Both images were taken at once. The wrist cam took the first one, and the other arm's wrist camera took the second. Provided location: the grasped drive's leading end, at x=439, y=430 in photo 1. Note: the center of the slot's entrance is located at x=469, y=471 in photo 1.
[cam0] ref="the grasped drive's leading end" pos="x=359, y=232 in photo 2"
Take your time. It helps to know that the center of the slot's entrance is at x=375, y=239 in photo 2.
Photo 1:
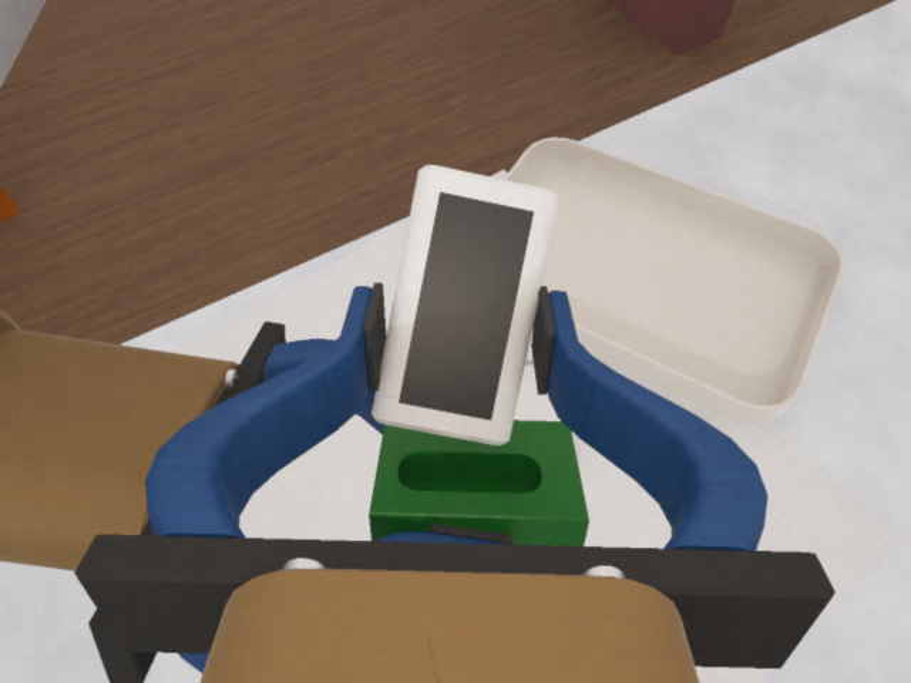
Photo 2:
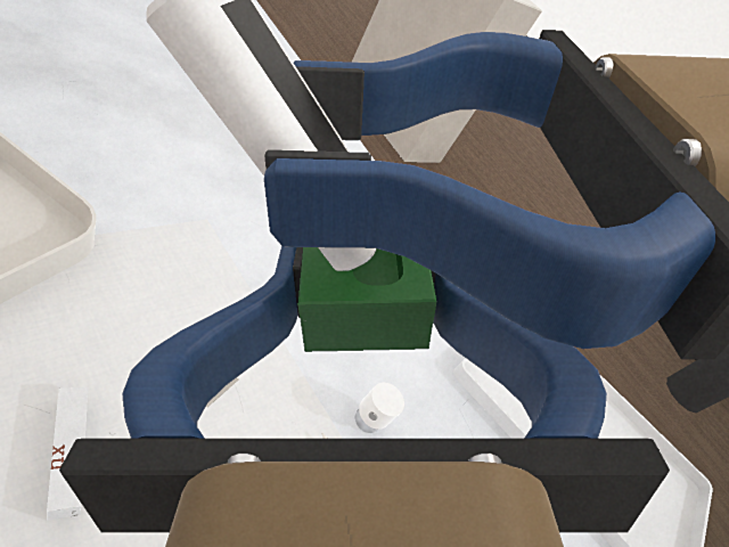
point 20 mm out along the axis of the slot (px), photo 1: x=472, y=398
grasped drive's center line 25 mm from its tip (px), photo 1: x=463, y=313
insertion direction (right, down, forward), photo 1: [-0.02, 0.82, 0.57]
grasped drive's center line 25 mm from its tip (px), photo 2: x=290, y=132
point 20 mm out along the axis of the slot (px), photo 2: x=377, y=165
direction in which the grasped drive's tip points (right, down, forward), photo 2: [0.51, 0.71, 0.48]
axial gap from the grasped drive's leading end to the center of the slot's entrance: 7.7 mm
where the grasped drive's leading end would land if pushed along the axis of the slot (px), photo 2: x=359, y=258
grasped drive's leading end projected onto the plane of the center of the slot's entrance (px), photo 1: x=439, y=457

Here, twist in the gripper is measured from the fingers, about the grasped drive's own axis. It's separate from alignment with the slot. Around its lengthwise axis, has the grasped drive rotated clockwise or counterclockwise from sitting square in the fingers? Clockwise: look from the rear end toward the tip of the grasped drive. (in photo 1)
counterclockwise

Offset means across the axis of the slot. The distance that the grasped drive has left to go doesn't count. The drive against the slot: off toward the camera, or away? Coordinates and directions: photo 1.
away

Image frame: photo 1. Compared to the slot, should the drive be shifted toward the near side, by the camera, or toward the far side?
Toward the near side, 4.0 mm.

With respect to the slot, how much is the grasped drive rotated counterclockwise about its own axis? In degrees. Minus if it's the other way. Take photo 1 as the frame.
0

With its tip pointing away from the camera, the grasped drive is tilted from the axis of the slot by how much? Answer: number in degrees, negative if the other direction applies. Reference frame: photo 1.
-31

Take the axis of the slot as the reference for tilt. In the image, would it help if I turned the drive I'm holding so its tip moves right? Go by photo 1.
Yes

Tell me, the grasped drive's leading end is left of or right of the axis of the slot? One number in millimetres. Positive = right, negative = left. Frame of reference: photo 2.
-3.7

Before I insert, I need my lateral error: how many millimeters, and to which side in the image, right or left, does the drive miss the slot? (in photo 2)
3.7 mm, left
